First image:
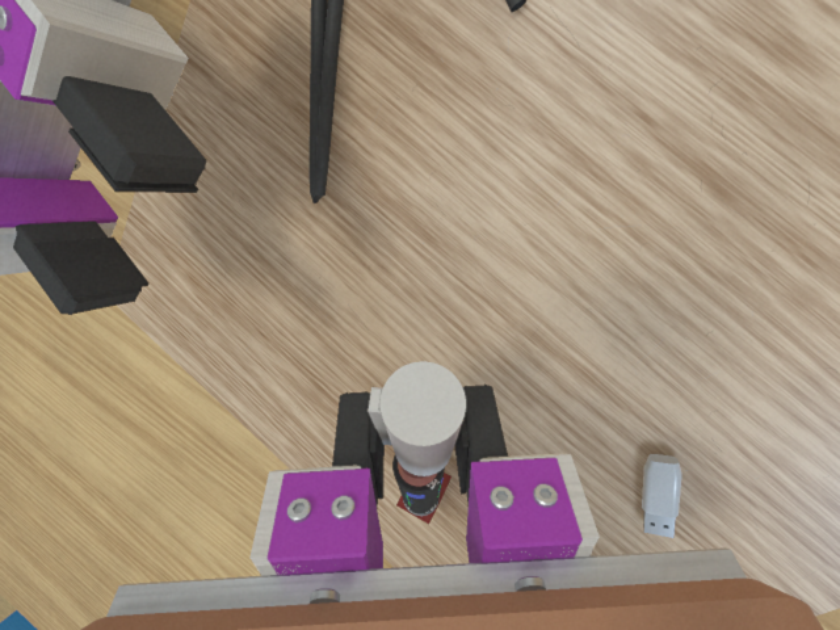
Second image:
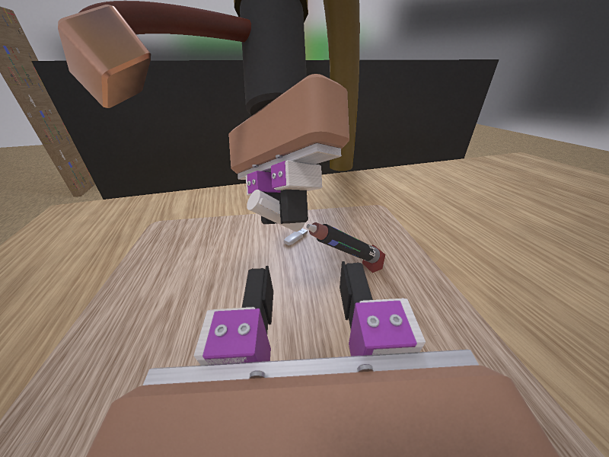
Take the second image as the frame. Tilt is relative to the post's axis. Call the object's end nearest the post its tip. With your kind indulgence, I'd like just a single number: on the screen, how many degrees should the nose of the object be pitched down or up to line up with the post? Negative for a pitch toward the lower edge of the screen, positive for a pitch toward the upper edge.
+2°
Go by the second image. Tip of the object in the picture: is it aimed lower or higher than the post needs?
lower
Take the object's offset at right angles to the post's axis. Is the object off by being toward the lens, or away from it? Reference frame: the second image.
Away from the lens, 1.8 mm.
